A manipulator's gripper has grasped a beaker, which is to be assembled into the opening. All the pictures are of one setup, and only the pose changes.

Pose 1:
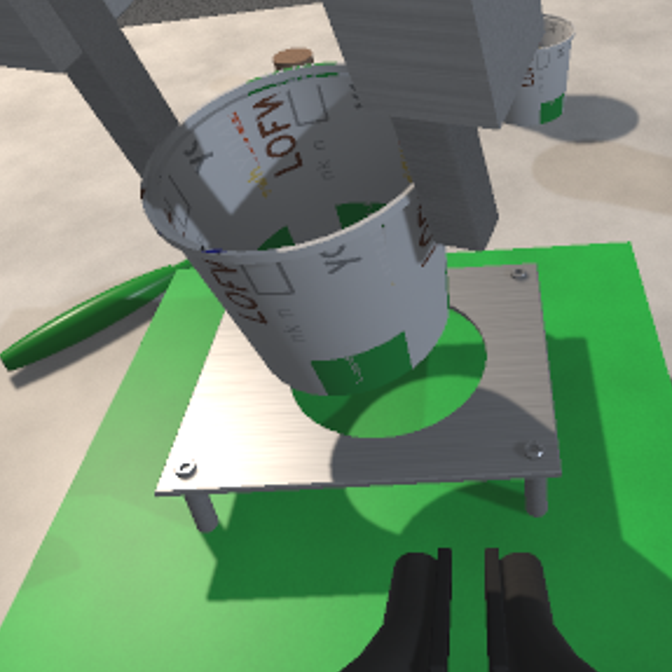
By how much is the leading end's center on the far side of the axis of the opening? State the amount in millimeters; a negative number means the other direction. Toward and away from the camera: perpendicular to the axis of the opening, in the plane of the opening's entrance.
-10
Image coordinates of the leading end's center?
(353, 313)
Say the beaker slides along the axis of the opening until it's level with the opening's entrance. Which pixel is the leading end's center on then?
(369, 393)
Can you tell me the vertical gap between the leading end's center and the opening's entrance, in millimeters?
25

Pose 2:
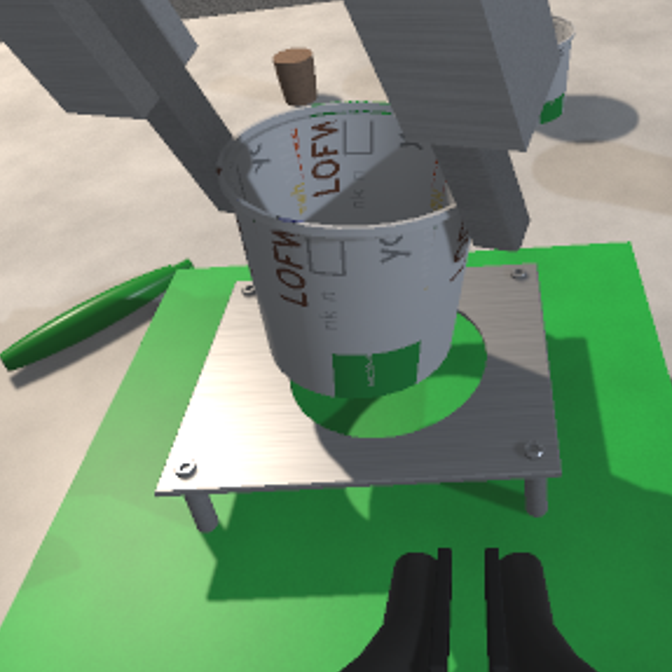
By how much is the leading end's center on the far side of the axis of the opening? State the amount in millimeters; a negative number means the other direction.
-2
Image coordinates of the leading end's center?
(362, 333)
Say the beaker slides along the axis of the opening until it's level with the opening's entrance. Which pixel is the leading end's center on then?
(369, 370)
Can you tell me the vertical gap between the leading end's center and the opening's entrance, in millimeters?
12
